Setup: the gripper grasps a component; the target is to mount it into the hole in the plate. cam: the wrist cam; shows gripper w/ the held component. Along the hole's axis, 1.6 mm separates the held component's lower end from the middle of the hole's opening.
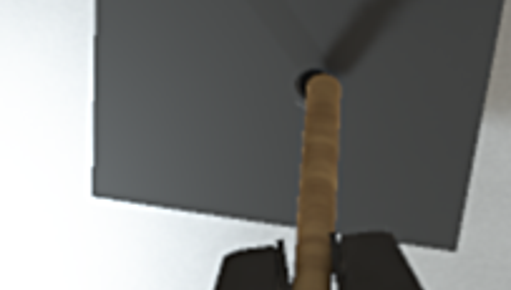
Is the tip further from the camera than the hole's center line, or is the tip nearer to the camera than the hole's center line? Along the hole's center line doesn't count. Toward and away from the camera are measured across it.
Nearer
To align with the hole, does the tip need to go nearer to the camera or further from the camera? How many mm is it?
Further, 1.2 mm
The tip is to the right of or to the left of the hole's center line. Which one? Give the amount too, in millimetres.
Right, 1.1 mm
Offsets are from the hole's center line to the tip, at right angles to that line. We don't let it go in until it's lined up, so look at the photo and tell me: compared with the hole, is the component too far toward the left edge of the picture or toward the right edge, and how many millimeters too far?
Toward the right edge, 1.1 mm
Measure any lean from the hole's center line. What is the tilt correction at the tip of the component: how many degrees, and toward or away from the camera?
2° toward the camera
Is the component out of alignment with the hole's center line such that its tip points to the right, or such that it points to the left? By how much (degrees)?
Left, 3°
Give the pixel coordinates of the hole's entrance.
(315, 85)
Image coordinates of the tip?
(324, 86)
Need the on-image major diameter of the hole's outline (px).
35 px
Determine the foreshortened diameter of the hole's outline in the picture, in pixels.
28 px
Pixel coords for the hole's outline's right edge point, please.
(333, 88)
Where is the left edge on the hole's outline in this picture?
(298, 82)
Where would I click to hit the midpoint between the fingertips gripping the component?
(310, 259)
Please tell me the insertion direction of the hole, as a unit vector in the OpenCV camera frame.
[0.15, -0.49, 0.86]
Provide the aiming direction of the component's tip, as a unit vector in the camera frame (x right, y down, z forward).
[0.09, -0.47, 0.88]
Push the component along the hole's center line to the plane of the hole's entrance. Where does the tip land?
(325, 79)
